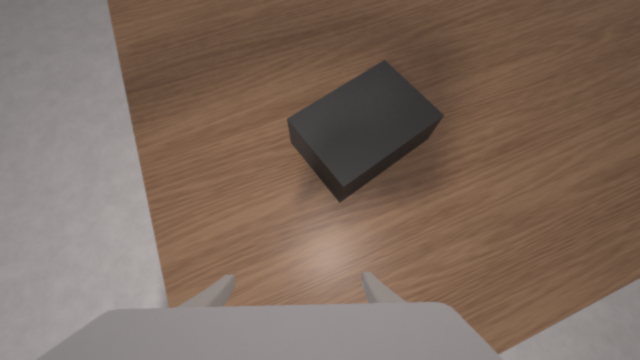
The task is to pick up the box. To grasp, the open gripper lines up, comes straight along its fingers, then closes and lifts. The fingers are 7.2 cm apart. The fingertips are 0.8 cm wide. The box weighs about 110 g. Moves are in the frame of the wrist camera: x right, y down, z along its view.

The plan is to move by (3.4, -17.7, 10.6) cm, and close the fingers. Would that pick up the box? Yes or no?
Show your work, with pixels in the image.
Open fingertips: (305, 51) and (382, 51)
Their height above the table: 6.6 cm
Way in: clear.
Between the pads: nothing. They close 4.7 cm to the side of it.
Answer: No

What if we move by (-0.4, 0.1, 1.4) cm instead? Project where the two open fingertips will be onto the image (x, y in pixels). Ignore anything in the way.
(235, 274) and (352, 272)

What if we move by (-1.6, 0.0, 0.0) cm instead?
(206, 281) and (332, 278)

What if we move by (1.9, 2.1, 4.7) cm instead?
(279, 287) and (377, 285)

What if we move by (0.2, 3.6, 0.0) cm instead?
(238, 345) and (364, 342)
